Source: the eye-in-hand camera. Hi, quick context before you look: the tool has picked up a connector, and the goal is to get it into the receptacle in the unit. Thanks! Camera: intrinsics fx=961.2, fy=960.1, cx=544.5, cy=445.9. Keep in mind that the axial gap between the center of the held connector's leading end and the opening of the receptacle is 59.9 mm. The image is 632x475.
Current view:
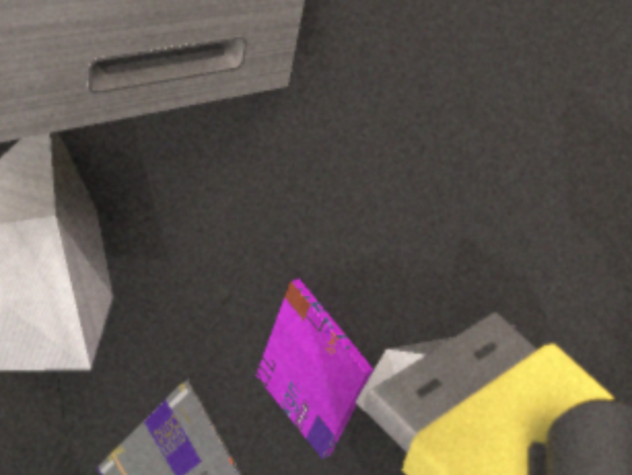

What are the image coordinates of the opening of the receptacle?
(171, 64)
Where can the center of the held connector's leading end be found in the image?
(432, 357)
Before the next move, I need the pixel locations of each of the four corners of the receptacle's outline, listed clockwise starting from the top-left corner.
(91, 61), (245, 38), (240, 66), (91, 92)
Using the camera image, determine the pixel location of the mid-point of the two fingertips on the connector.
(559, 468)
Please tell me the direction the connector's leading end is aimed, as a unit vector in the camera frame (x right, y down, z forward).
[-0.71, -0.67, 0.20]
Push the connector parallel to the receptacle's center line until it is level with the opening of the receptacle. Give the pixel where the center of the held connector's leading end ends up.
(159, 76)
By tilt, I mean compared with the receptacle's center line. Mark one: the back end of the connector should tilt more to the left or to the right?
left
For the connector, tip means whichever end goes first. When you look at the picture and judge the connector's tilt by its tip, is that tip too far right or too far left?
The tip is too far left.
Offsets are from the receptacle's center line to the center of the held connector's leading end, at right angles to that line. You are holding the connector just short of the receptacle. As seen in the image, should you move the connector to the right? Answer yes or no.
Yes
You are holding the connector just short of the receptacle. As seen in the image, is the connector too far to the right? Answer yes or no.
No
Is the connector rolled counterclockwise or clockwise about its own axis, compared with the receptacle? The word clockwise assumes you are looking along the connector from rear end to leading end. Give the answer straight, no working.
counterclockwise
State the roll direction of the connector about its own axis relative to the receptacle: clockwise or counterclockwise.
counterclockwise
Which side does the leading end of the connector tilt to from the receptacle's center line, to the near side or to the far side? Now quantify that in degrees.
2.1 degrees to the near side
